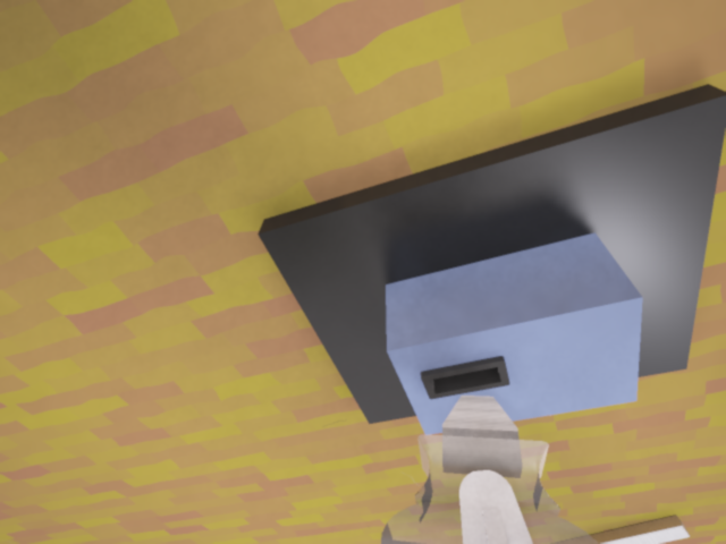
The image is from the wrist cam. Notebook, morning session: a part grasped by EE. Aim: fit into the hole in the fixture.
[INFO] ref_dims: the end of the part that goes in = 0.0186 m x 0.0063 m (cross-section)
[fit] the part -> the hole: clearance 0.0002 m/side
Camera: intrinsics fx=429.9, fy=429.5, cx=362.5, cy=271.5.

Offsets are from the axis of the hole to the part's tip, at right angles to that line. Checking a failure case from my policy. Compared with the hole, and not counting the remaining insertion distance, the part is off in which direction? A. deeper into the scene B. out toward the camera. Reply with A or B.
A
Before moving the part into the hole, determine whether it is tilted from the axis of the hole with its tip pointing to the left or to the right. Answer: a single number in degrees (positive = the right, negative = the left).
7.4
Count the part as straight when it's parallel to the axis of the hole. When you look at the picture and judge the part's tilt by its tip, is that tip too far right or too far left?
The tip is too far right.
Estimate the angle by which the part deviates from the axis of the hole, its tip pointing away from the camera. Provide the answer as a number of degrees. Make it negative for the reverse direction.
-1.6
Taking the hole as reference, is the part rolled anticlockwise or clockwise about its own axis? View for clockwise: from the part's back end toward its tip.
clockwise
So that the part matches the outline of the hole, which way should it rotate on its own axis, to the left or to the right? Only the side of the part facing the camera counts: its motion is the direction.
left
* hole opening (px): [465, 380]
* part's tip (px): [477, 398]
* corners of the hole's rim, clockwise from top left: [429, 380], [497, 366], [501, 381], [435, 394]
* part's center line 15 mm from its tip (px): [480, 450]
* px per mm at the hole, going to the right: 3.6
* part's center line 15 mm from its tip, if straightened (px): [487, 449]
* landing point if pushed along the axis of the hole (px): [474, 387]
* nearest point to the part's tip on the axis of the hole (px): [467, 392]
